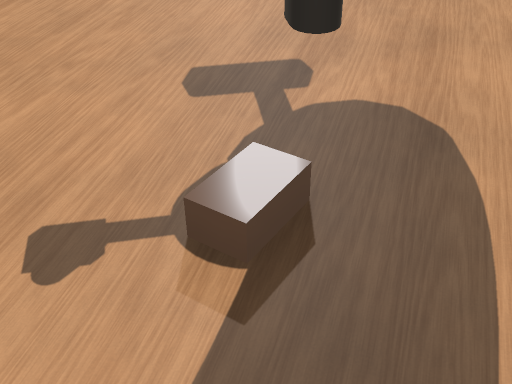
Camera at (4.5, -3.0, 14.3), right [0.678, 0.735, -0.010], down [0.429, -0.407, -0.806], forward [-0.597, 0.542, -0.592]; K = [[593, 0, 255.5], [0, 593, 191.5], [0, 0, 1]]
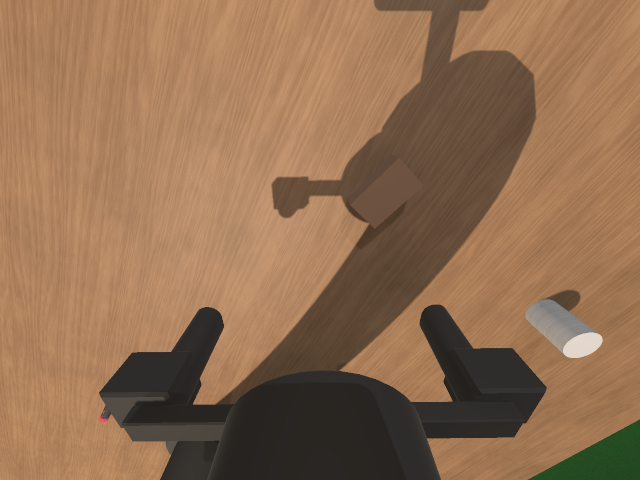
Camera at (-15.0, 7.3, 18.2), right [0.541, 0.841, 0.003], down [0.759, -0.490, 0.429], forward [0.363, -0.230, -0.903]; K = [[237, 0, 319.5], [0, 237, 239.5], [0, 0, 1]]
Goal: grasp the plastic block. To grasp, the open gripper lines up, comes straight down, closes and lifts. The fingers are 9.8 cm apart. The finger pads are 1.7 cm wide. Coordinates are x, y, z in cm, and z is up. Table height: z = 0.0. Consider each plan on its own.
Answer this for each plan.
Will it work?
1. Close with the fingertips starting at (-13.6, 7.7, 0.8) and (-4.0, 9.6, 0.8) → Yes
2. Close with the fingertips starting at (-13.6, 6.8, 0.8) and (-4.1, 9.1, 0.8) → Yes
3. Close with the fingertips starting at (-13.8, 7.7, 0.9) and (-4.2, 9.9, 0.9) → Yes
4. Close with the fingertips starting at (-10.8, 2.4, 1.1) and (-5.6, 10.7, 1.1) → No
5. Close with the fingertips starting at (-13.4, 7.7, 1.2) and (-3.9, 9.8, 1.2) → Yes
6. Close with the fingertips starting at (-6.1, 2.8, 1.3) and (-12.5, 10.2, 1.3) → No
